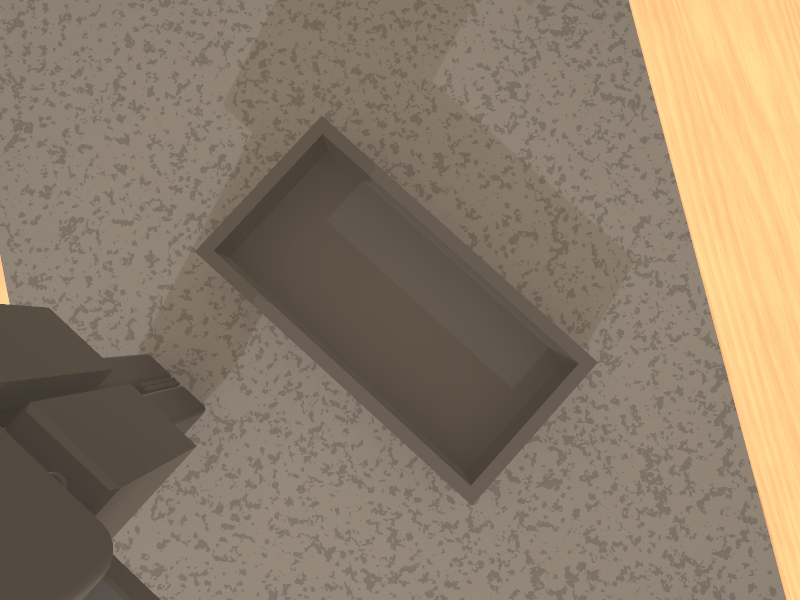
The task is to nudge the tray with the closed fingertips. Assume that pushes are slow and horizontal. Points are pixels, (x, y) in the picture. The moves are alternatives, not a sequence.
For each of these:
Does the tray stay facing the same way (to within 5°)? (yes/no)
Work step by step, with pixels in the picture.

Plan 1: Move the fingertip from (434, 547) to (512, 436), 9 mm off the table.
Center of mass: (395, 308)
Looking along the push, its line passes 52 mm right of the center of mass.
Pushing on the right turns it counterclockwise.
Answer: no

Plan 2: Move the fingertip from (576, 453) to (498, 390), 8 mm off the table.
Center of mass: (395, 308)
The line of the push goes through the center of mass.
That leaves almost no lever to turn it.
Answer: yes
